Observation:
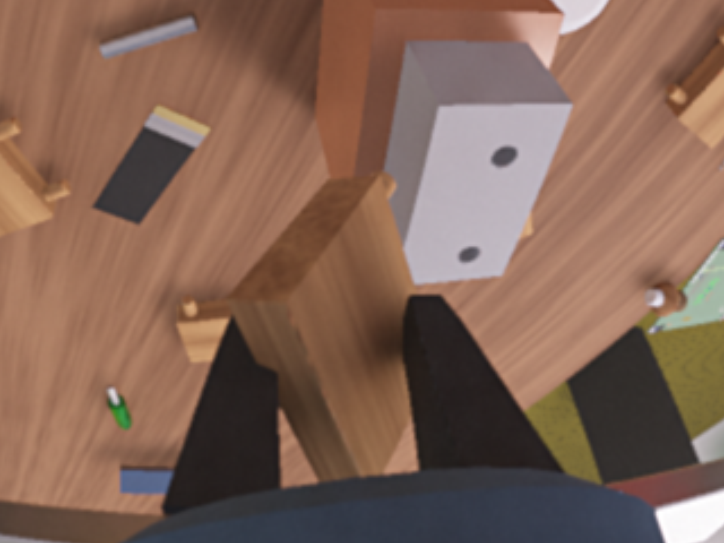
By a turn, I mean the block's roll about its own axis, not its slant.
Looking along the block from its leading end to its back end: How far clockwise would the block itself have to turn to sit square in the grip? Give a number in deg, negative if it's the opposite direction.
-24
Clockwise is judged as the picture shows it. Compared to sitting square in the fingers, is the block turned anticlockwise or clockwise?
Anticlockwise
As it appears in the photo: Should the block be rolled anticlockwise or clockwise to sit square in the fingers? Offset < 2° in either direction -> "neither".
Clockwise
